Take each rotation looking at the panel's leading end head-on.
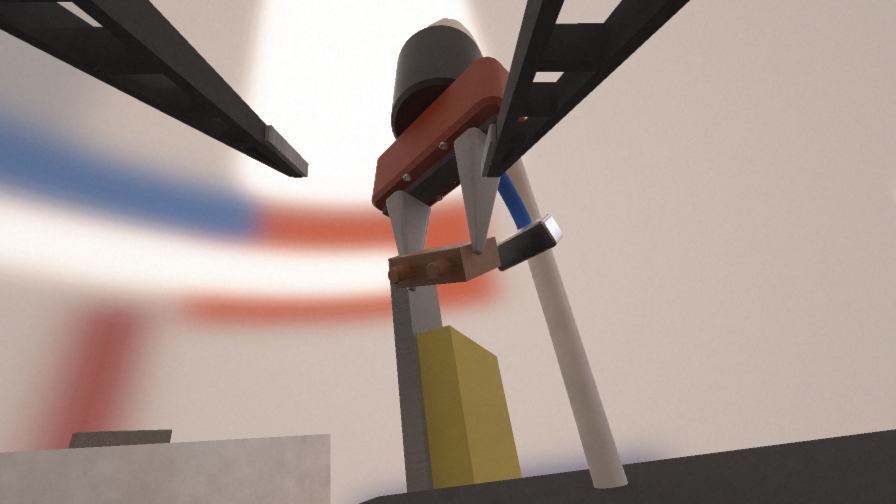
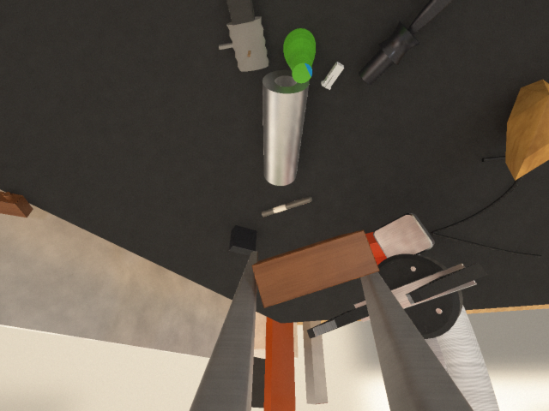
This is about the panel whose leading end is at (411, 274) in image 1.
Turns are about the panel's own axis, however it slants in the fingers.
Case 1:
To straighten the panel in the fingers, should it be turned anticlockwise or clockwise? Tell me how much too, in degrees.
18 deg anticlockwise

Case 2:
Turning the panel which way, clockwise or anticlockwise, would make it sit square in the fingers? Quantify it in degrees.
18 deg anticlockwise
